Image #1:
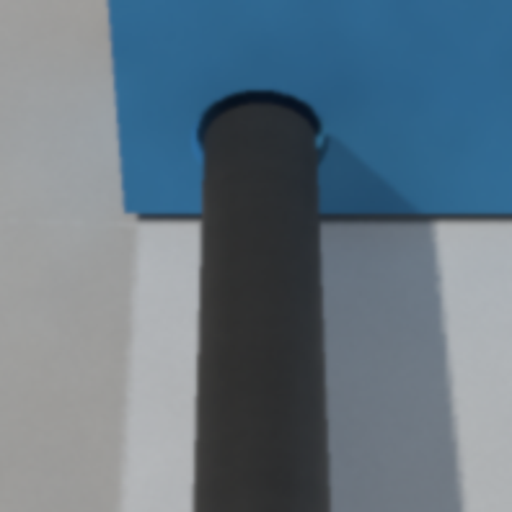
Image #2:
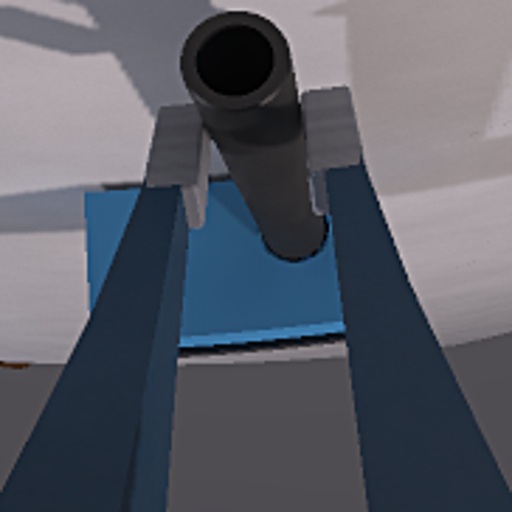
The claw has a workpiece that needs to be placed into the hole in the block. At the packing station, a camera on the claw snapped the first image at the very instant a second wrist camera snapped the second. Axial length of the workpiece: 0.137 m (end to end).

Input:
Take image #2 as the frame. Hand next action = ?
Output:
Shift the workpiece 1.0 mm toward the top of the picture. Then slide it straight in.
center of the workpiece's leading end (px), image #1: (260,145)
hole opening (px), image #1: (260,140)
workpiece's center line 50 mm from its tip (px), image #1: (261,444)
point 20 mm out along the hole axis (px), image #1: (259,247)
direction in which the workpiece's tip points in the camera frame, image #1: [0.00, -0.67, 0.74]
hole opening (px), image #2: (294,227)
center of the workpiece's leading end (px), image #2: (294,229)
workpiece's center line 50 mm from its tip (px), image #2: (280,190)
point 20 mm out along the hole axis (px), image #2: (289,213)
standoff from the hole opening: 1.9 mm
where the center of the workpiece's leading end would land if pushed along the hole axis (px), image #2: (294,231)
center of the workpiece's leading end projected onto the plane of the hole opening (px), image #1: (260,135)
